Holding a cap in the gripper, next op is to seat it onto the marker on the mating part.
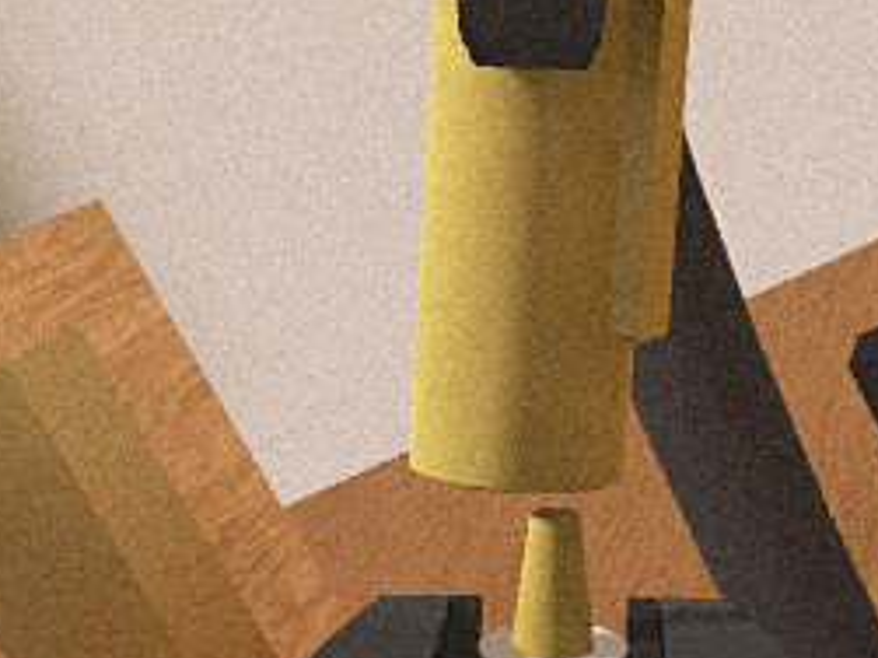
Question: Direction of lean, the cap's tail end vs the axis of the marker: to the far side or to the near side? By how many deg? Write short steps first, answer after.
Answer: If it were straight, the cap would be seen about 76° from end-on
It's seen about 78° from end-on
Its tail end leans 78 - 76 = 2° to the far side, so its leading end points to the near side
So: 2° to the far side
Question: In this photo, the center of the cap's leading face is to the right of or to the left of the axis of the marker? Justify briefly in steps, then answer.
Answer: Leading end at (517, 469), marker at (555, 513)
Gap along the axis ≈ 3.1 mm
Pushed straight on, it lands at (516, 510)
Its miss has a component of 39.2 px left
Scale that way ≈ 13.47 px/mm
Offset = 39.2 / 13.47 = 2.9 mm
So: left
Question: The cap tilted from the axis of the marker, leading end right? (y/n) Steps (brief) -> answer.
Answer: Leading end at (517, 469)
20 mm back along its center line: (534, 200)
If it were straight, that would be at (520, 200)
The difference has a component of 13.1 px right
At about 13.78 px/mm, that's 13.1 / 13.78 = 1.0 mm
Its tail end leans asin(1.0 / 20) = 3° that way, so its leading end points left
So: no
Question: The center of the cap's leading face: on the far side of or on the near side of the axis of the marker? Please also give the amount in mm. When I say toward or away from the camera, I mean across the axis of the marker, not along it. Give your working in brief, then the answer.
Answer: Leading end at (517, 469), marker at (555, 513)
Gap along the axis ≈ 3.1 mm
Pushed straight on, it lands at (516, 510)
Its miss has a component of 3.1 px to the far side
Scale that way ≈ 3.58 px/mm
Offset = 3.1 / 3.58 = 0.9 mm
So: 0.9 mm to the far side
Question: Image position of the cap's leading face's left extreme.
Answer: (408, 463)
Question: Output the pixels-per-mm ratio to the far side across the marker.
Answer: 3.6
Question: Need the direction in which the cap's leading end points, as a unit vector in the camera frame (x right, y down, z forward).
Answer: [-0.07, 0.99, 0.11]
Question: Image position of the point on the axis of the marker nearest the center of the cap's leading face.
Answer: (556, 472)
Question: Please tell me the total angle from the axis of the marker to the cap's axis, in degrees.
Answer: 3
